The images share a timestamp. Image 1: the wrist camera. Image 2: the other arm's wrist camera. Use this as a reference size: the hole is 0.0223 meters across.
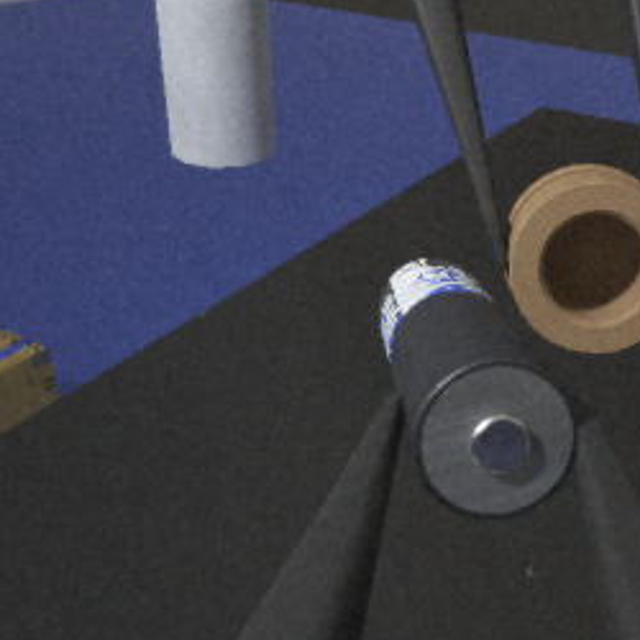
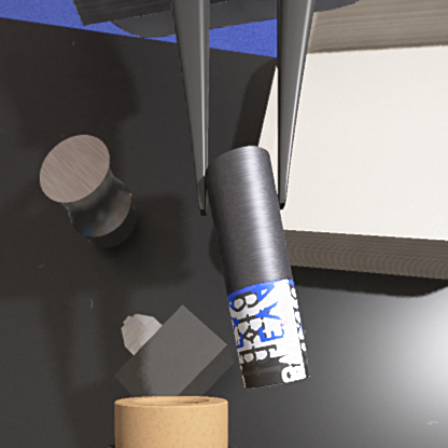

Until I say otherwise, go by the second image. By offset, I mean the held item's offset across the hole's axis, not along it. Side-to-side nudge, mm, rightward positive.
-34.0 mm
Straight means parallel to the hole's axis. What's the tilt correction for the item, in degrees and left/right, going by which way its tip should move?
10.9° left
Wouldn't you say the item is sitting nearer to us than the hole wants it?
No
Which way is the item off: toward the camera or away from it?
Away from the camera, 4.9 mm.
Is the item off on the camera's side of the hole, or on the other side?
the other side
